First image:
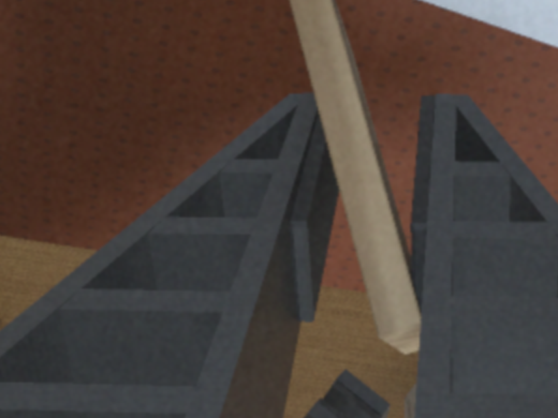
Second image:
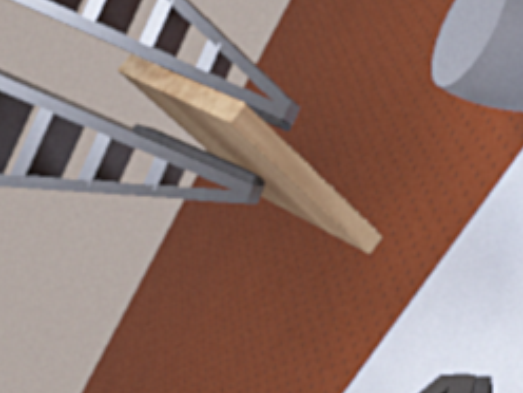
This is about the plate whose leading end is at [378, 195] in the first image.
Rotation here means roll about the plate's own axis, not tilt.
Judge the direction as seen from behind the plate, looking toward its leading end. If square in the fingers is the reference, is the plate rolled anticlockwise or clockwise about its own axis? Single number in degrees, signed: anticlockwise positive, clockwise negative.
18
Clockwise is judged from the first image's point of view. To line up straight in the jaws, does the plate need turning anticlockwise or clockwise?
clockwise
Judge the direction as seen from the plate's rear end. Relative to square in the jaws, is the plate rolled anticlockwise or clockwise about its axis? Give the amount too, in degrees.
18 deg anticlockwise
